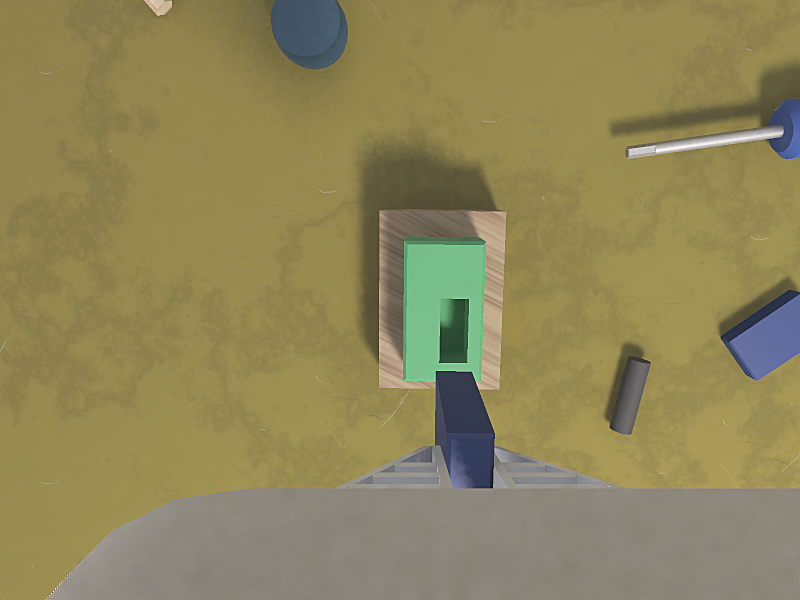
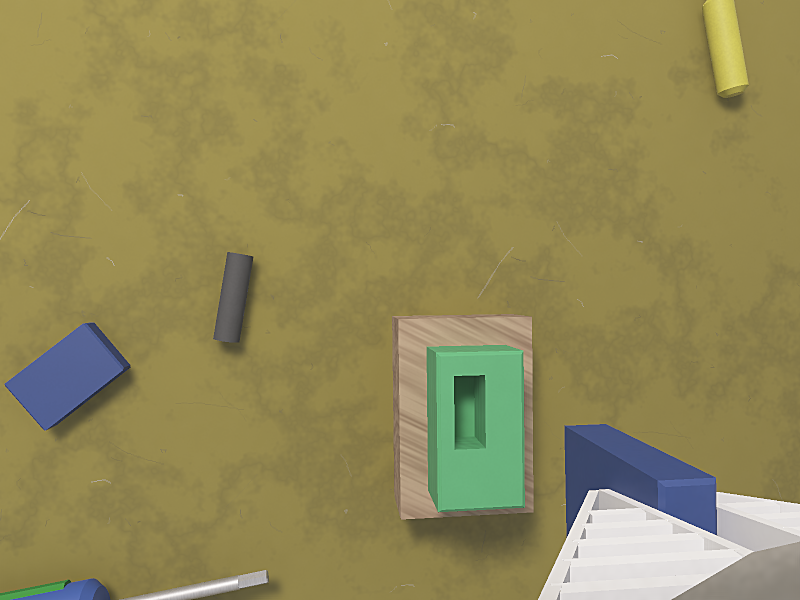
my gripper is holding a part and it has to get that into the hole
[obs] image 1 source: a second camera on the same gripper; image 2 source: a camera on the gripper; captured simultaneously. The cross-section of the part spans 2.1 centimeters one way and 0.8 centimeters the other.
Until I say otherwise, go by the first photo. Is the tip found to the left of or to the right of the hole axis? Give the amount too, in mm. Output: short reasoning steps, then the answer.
Tip at (452, 414), hole at (454, 331)
Gap along the axis ≈ 72.5 mm
Pushed straight in, it lands at (438, 337)
Its miss has a component of 15.4 px to the left
Scale that way ≈ 2.89 px/mm
Offset = 15.4 / 2.89 = 5.3 mm
So: left, 5.3 mm
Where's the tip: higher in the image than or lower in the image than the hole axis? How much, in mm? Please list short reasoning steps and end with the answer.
Tip at (452, 414), hole at (454, 331)
Gap along the axis ≈ 72.5 mm
Pushed straight in, it lands at (438, 337)
Its miss has a component of 6.1 px toward the bottom of the picture
Scale that way ≈ 2.8 px/mm
Offset = 6.1 / 2.8 = 2.2 mm
So: lower, 2.2 mm
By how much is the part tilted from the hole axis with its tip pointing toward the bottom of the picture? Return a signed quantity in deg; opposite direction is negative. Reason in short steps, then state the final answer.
Tip at (452, 414)
30 mm back along its center line: (467, 480)
If it were straight, that would be at (464, 478)
The difference has a component of 2.4 px toward the bottom of the picture
At about 5.29 px/mm, that's 2.4 / 5.29 = 0.5 mm
Its back end leans asin(0.5 / 30) = 1° that way, so its tip points toward the top of the picture
So: -1
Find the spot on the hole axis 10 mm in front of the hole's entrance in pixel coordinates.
(456, 338)
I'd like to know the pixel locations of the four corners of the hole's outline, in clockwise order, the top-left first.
(440, 298), (469, 298), (467, 363), (439, 362)
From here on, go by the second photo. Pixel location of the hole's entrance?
(469, 412)
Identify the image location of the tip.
(584, 480)
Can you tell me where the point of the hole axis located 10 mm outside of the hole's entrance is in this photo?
(477, 419)
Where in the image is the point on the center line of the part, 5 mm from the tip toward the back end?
(596, 488)
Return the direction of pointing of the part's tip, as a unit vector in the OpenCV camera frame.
[-0.09, 0.00, 1.00]
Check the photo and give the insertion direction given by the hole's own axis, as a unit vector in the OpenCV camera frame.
[-0.11, -0.02, 0.99]
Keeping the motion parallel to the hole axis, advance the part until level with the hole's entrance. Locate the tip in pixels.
(486, 404)
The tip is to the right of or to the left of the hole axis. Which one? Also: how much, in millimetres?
right, 5.3 mm
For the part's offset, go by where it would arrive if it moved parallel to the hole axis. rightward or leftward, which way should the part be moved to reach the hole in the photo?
leftward
